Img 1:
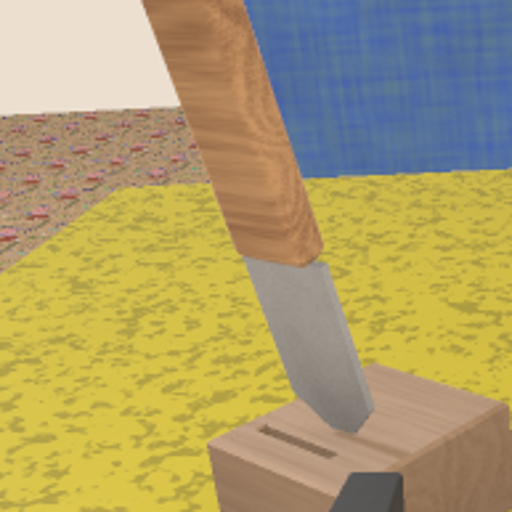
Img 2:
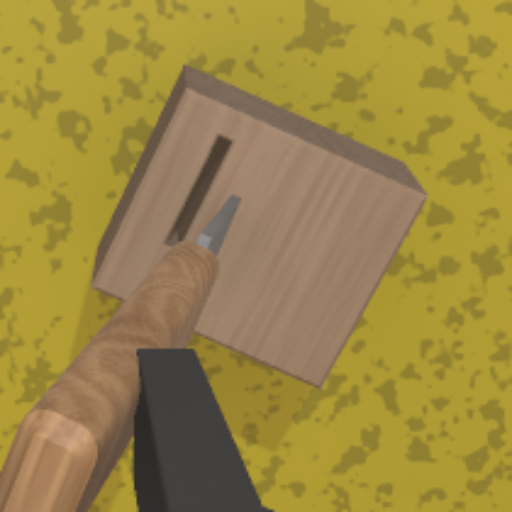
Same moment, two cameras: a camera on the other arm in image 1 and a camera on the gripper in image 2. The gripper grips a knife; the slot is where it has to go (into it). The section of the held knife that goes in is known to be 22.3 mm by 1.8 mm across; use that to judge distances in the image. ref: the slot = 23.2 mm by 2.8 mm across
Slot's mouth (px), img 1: (297, 440)
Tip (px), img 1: (344, 429)
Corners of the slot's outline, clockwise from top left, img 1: (257, 429), (267, 424), (339, 452), (329, 457)
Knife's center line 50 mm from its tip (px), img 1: (269, 220)
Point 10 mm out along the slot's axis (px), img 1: (290, 397)
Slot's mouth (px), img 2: (198, 194)
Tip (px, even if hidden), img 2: (220, 241)
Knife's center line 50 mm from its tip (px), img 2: (169, 312)
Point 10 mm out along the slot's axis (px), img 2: (199, 209)
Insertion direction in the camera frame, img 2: [0.11, -0.29, 0.95]
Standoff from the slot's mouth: 1 mm
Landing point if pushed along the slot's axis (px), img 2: (220, 240)
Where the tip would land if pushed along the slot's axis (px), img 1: (344, 434)
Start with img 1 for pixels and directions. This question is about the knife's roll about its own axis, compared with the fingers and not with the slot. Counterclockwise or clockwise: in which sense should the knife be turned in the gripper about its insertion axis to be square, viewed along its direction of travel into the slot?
Counterclockwise
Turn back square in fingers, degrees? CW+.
-21°
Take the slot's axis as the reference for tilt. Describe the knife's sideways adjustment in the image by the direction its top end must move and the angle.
Right, 10°
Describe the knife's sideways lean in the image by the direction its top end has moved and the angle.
Left, 10°
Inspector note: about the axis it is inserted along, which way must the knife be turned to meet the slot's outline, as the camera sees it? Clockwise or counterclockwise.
clockwise
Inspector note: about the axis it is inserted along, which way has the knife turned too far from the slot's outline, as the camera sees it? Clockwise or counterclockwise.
counterclockwise
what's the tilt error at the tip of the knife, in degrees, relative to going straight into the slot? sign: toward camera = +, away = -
-7°
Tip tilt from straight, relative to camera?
7° away from the camera.
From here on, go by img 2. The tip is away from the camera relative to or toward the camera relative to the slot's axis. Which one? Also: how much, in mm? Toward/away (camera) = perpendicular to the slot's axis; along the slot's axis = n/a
Away, 9 mm
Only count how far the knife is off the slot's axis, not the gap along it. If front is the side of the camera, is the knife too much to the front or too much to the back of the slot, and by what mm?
Too much to the back, 9 mm.
